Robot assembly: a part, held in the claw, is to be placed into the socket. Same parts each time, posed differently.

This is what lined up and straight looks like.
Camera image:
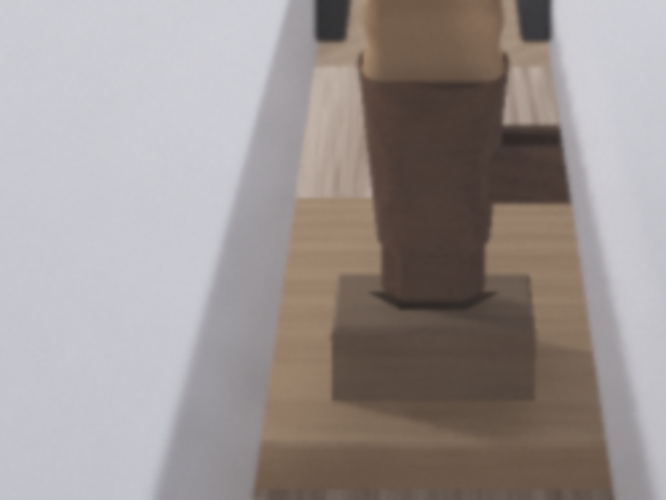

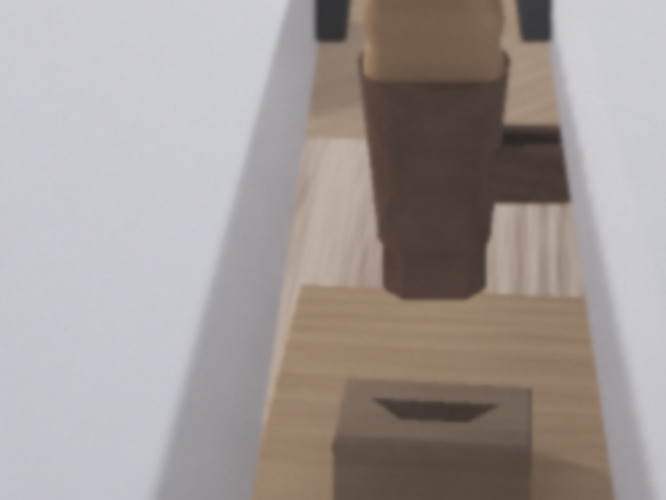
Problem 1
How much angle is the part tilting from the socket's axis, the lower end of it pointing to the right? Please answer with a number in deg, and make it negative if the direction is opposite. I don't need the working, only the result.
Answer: 0
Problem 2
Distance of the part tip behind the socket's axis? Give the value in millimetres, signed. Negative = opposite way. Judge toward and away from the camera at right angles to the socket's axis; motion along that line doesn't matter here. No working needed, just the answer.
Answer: -0.3
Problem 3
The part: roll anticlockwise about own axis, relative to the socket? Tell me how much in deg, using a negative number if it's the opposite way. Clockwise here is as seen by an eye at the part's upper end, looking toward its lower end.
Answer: +4
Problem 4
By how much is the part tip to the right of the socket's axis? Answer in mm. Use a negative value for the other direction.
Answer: 0.0
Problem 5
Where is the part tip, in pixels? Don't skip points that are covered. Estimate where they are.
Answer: (434, 295)
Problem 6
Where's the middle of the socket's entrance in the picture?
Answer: (434, 411)
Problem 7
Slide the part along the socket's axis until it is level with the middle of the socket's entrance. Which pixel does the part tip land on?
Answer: (434, 413)

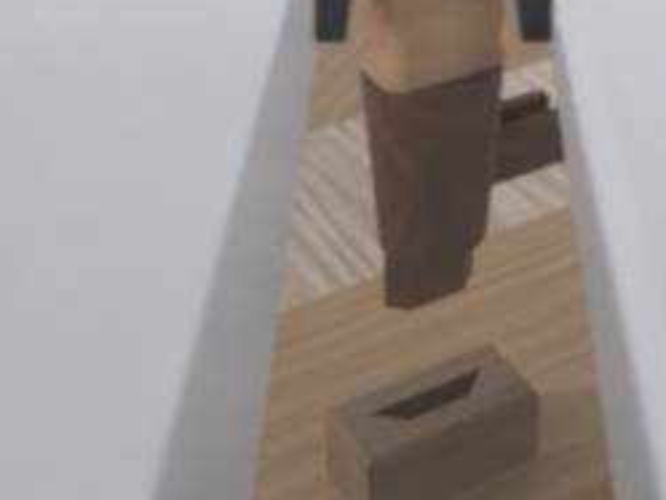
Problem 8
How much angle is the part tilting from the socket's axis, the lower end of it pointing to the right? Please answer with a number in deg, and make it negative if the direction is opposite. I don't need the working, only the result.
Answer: 0
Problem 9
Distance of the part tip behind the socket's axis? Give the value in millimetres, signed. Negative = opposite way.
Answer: +0.1
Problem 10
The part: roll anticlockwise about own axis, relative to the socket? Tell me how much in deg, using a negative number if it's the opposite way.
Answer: 0
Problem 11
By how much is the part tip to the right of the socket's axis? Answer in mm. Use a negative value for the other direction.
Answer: +0.1
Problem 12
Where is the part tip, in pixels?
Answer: (433, 295)
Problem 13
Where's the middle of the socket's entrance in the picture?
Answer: (432, 398)
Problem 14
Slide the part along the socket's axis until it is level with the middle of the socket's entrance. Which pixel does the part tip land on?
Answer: (433, 398)

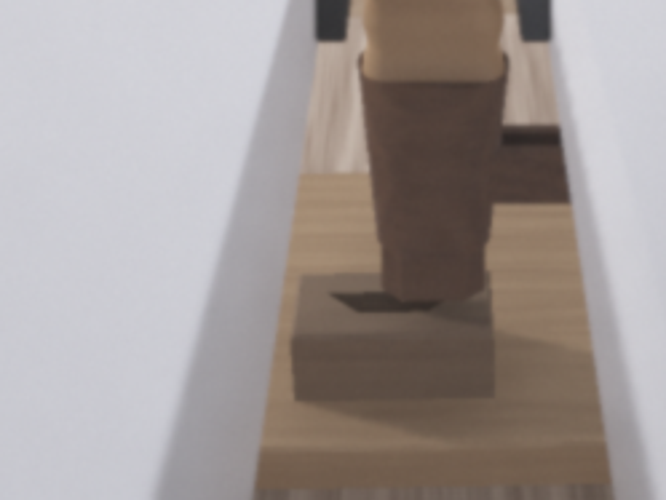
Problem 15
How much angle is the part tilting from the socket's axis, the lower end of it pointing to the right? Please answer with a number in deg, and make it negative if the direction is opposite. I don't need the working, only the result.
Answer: -1
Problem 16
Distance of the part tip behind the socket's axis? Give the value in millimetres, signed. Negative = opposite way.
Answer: -0.4
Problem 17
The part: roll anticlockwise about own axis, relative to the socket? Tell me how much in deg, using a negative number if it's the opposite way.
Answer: 0
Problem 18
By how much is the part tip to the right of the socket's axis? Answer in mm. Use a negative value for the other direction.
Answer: +4.1
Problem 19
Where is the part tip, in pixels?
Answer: (433, 295)
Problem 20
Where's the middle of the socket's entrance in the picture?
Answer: (393, 301)
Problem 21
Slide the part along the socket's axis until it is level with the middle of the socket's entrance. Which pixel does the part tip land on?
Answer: (433, 302)

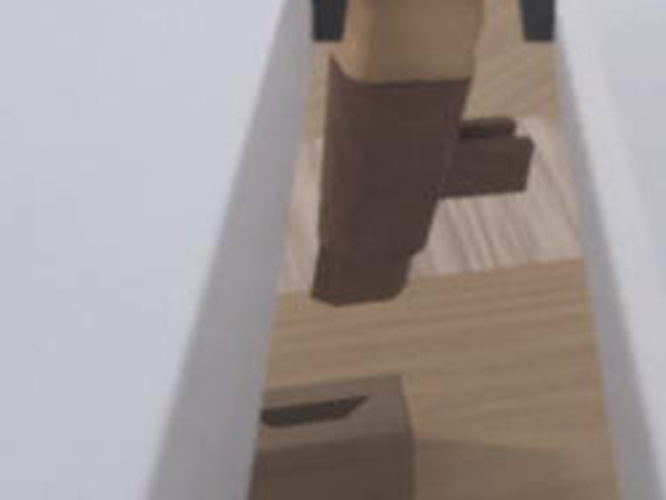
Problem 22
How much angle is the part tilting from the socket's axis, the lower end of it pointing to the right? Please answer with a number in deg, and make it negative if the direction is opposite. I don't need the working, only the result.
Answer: -10
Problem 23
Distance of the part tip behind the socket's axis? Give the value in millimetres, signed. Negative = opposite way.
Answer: +0.8
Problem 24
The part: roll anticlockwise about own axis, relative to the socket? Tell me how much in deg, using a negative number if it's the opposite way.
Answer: +13
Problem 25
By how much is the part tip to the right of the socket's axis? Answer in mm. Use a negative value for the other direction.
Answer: +5.5
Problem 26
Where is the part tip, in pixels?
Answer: (361, 298)
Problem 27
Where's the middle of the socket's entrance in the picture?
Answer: (308, 413)
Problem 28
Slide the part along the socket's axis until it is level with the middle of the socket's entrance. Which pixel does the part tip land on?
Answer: (363, 404)

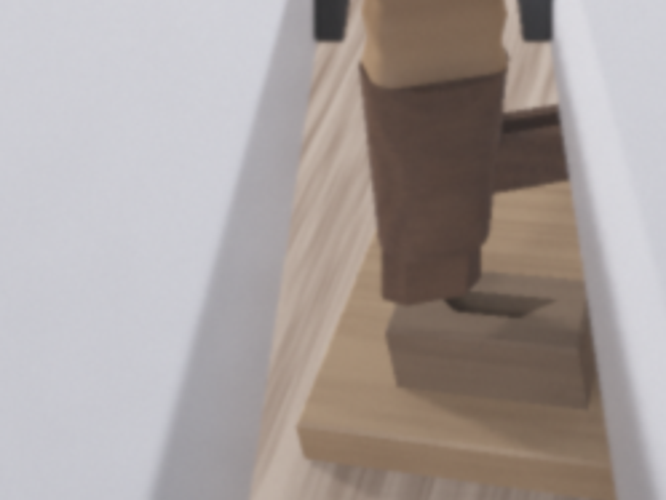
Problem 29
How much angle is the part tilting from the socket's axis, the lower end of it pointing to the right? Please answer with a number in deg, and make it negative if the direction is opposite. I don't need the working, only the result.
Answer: -10
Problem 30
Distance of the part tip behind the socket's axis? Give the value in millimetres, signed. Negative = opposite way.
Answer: -0.3
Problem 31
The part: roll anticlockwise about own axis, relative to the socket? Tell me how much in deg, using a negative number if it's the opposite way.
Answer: +33
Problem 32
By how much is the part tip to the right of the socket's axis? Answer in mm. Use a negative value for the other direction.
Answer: -5.3
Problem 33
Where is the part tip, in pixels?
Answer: (434, 295)
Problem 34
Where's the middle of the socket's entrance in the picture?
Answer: (489, 304)
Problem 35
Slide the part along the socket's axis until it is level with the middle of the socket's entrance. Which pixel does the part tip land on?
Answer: (438, 318)

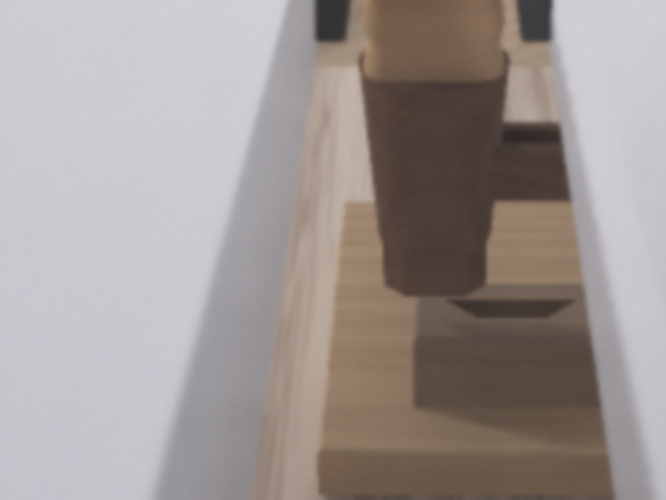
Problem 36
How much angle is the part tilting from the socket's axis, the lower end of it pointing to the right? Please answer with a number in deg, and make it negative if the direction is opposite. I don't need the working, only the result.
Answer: 0
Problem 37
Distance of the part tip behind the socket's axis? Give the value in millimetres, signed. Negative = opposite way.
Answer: -1.2
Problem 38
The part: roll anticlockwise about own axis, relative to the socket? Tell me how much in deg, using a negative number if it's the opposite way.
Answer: 0
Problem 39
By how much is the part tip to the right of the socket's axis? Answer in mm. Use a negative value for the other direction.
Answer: -7.8
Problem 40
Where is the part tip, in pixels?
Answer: (434, 291)
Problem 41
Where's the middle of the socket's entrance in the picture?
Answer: (511, 309)
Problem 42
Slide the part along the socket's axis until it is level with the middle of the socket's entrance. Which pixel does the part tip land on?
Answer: (434, 315)

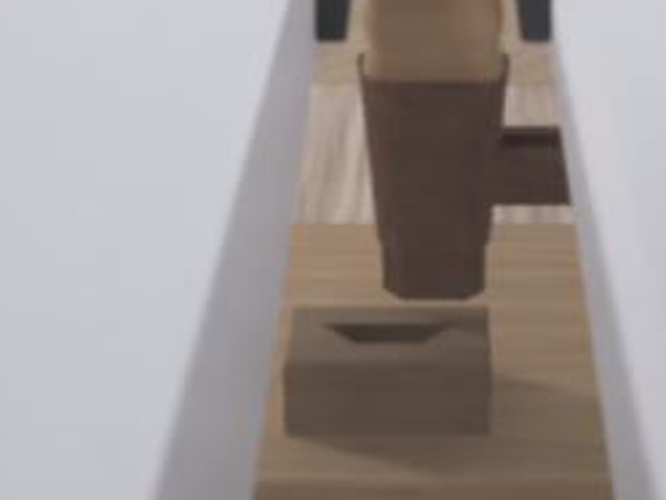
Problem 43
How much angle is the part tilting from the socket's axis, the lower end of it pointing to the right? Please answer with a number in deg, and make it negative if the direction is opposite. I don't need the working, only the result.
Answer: 0
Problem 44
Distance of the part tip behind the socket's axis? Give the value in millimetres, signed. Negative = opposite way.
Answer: +3.0
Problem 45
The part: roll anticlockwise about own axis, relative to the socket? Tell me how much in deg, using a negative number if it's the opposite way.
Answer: -2
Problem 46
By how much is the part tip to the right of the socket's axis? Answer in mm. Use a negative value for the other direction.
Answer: +4.5
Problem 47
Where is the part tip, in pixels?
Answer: (433, 295)
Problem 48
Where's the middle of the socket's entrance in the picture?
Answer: (388, 333)
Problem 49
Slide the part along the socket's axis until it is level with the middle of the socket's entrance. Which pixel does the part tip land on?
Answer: (433, 312)
